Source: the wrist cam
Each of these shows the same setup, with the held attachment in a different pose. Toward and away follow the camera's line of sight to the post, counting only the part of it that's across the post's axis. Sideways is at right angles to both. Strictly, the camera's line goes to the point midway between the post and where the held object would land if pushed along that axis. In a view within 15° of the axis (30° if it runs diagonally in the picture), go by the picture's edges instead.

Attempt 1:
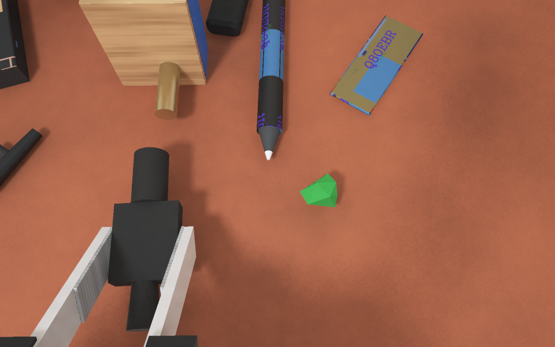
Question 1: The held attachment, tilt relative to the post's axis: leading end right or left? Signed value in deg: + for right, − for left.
-3
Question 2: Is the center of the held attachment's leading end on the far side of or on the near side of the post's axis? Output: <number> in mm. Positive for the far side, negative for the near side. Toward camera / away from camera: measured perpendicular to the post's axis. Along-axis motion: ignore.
-2.8
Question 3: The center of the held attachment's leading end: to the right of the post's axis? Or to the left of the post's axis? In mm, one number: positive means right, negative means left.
-4.5
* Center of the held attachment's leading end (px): (151, 154)
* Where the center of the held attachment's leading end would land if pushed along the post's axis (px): (156, 110)
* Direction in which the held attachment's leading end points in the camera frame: [-0.06, -0.92, 0.39]
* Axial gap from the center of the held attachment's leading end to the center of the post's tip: 22.8 mm

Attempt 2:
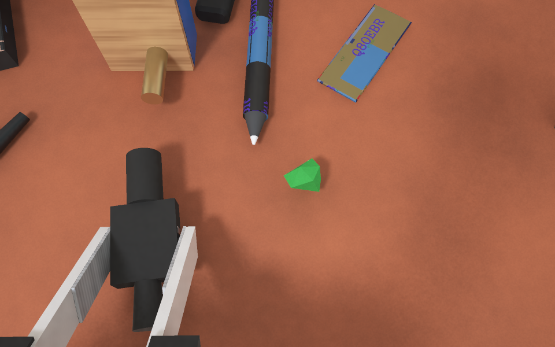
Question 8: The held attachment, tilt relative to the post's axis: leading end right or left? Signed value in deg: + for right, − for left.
-7
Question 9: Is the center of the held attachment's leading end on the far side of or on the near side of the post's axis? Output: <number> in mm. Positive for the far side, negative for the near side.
-1.6
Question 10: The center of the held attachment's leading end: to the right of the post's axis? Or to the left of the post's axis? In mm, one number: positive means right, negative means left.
-0.7
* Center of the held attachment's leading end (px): (143, 155)
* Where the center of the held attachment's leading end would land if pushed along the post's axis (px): (150, 96)
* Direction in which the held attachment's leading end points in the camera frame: [-0.15, -0.91, 0.39]
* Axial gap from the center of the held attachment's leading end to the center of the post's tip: 30.6 mm

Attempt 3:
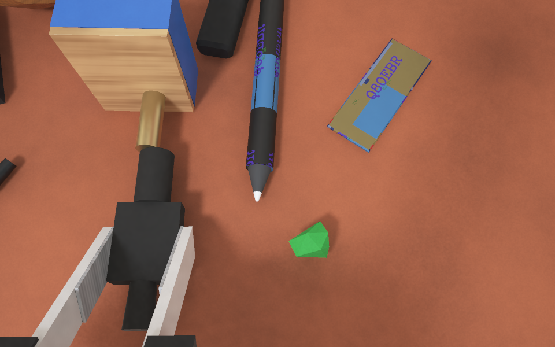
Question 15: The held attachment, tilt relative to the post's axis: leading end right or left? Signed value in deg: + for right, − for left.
-1
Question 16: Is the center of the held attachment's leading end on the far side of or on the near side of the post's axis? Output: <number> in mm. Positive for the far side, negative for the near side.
2.9
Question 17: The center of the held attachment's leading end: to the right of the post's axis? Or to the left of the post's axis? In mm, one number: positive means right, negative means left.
4.4
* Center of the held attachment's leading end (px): (157, 154)
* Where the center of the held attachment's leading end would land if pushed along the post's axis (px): (157, 153)
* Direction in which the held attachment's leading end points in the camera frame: [-0.01, -0.92, 0.39]
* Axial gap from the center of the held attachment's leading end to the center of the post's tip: 0.5 mm

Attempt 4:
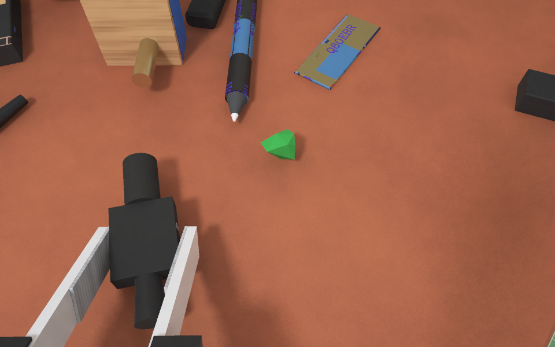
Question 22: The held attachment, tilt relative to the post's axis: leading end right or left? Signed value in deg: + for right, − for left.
-11
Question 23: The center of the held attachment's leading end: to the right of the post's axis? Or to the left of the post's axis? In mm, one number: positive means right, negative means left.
6.8
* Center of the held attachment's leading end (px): (139, 162)
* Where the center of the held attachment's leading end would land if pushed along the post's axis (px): (155, 80)
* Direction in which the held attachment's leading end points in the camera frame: [-0.22, -0.82, 0.53]
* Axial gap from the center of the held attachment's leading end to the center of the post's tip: 51.6 mm

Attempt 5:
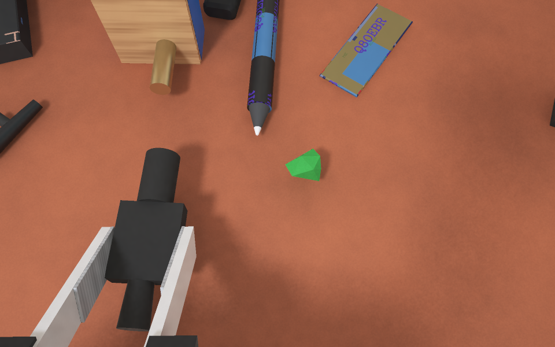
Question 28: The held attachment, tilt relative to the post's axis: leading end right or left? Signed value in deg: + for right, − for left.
2
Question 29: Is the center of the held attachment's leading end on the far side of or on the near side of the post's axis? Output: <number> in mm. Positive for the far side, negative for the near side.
-7.4
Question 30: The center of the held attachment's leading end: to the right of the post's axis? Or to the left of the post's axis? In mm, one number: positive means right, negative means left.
5.5
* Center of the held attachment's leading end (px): (163, 155)
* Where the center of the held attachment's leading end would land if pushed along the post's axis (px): (172, 82)
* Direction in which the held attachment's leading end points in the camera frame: [0.05, -0.91, 0.42]
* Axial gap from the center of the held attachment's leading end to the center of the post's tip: 39.2 mm

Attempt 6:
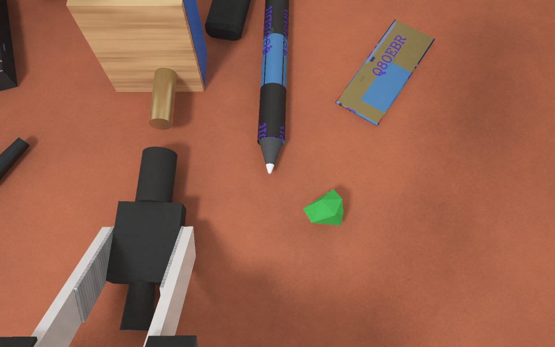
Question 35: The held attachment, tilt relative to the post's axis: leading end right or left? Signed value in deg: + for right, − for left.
2
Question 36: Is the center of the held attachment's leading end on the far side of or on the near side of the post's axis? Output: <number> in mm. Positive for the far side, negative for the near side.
5.0
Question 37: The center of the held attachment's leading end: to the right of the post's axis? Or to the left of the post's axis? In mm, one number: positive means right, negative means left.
1.2
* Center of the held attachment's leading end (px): (160, 153)
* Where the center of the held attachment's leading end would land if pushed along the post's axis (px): (162, 129)
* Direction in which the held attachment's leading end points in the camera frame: [0.03, -0.93, 0.36]
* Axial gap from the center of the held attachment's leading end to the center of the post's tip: 12.0 mm
